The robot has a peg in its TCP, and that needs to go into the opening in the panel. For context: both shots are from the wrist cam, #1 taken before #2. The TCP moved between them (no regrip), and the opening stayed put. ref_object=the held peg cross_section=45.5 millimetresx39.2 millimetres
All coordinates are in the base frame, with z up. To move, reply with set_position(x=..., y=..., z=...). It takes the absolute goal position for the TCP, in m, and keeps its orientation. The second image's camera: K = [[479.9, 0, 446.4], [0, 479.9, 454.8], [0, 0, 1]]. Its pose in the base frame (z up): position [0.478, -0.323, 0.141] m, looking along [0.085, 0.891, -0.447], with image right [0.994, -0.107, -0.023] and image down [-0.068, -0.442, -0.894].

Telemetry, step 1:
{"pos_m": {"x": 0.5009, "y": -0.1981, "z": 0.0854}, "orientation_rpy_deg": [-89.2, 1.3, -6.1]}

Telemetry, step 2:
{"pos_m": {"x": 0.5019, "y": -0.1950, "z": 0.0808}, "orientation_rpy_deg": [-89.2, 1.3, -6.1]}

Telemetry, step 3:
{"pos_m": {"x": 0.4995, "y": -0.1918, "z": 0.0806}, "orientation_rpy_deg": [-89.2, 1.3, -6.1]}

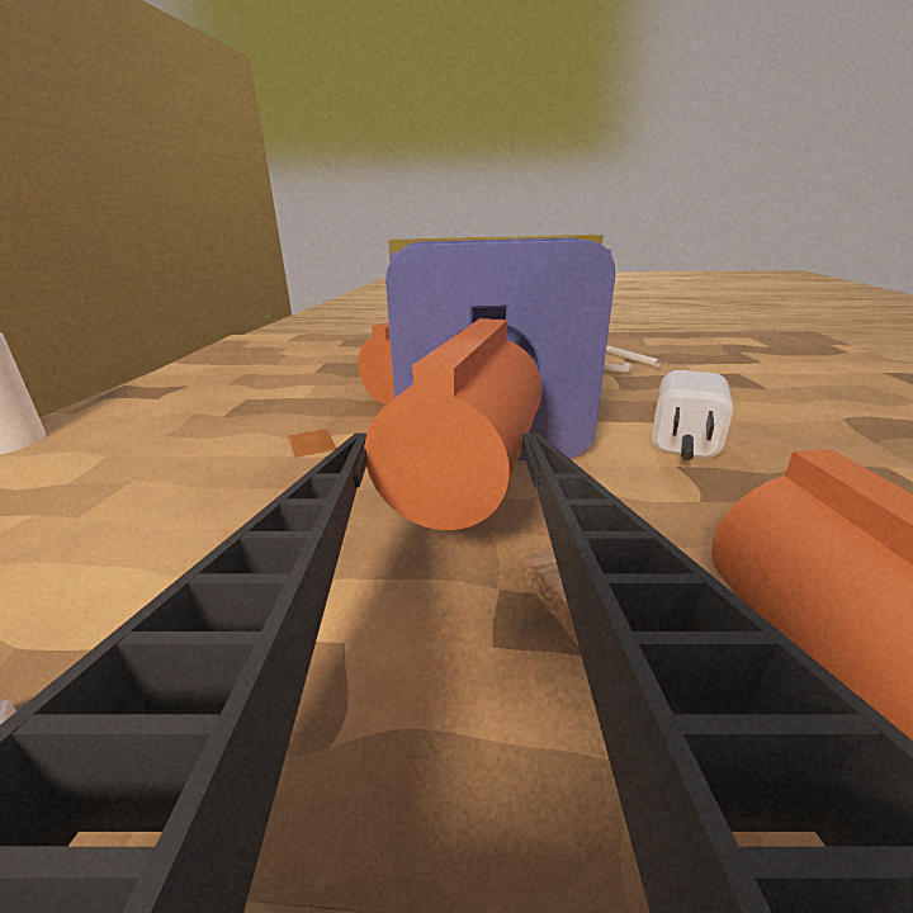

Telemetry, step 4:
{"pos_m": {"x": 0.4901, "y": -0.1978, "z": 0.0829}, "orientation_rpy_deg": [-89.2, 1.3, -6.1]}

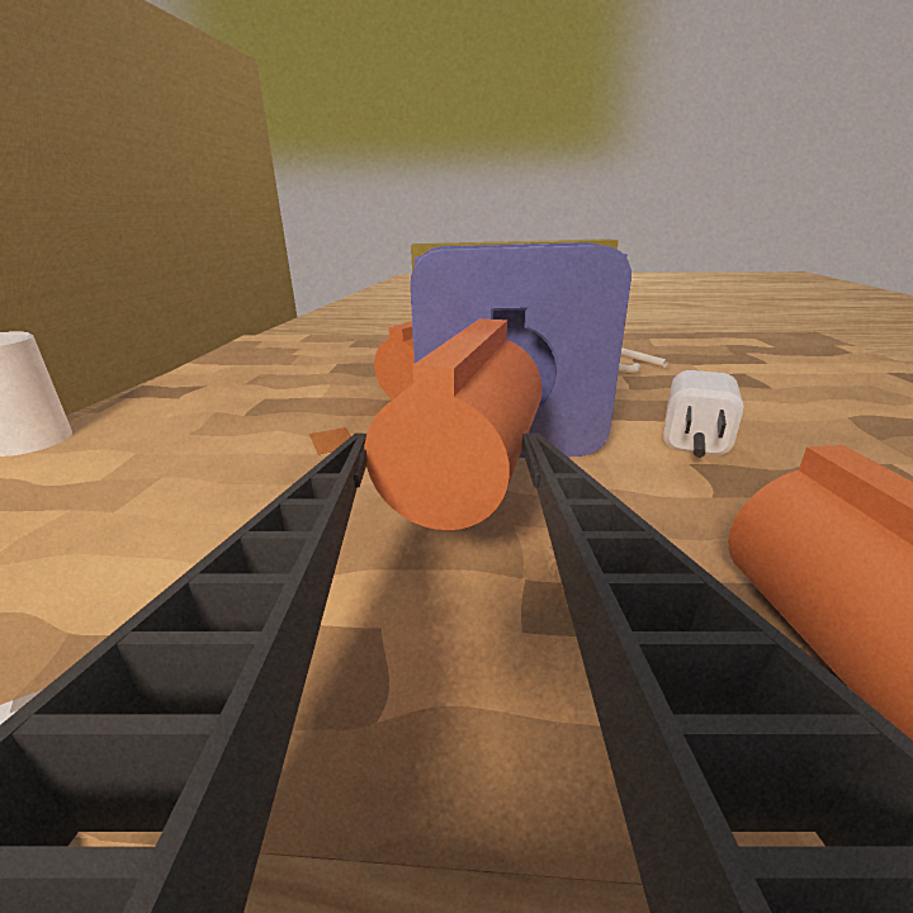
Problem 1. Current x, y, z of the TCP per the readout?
{"x": 0.4901, "y": -0.1978, "z": 0.0829}
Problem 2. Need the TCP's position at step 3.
{"x": 0.4995, "y": -0.1918, "z": 0.0806}
